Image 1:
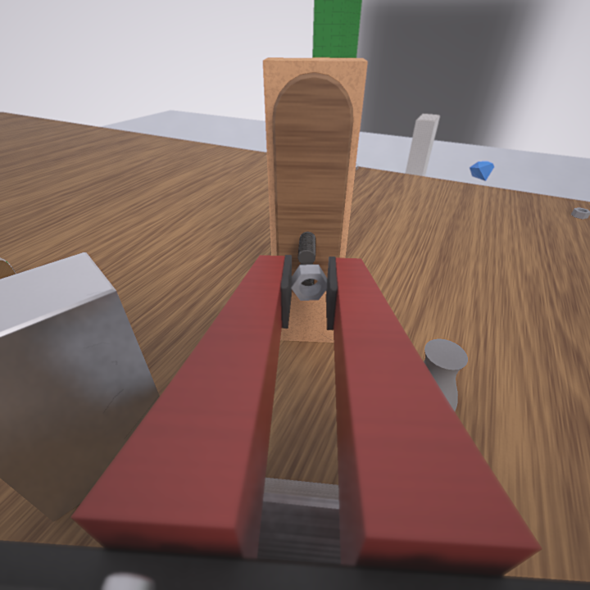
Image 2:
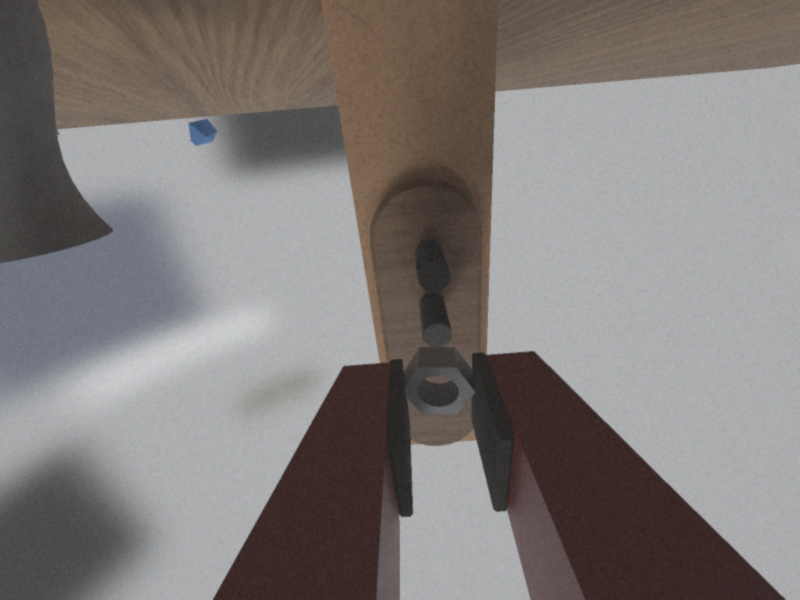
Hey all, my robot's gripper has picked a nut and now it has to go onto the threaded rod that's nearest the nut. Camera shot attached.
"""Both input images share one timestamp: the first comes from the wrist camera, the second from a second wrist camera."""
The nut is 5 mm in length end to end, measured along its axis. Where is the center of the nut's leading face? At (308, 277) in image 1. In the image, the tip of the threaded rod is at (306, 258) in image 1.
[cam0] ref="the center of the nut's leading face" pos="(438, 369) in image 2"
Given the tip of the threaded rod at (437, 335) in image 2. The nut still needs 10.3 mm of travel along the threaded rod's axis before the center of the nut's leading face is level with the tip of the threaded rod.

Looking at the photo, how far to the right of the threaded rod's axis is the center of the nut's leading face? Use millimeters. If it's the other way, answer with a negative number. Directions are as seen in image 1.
0.9
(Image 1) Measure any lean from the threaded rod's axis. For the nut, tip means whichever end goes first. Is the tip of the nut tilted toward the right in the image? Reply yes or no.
no
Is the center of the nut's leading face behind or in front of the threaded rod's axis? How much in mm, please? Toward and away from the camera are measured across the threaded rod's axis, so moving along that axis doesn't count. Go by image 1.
Behind, 0.5 mm
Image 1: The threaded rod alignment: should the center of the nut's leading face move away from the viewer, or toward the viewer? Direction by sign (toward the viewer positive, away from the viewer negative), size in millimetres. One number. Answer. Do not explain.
0.5
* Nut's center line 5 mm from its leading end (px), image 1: (310, 287)
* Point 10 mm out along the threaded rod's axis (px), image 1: (305, 275)
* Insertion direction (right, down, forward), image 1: [0.06, -0.62, 0.78]
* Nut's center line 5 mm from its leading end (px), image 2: (437, 391)
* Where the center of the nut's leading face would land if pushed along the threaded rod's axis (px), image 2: (432, 333)
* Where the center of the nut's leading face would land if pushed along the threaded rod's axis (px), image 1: (309, 259)
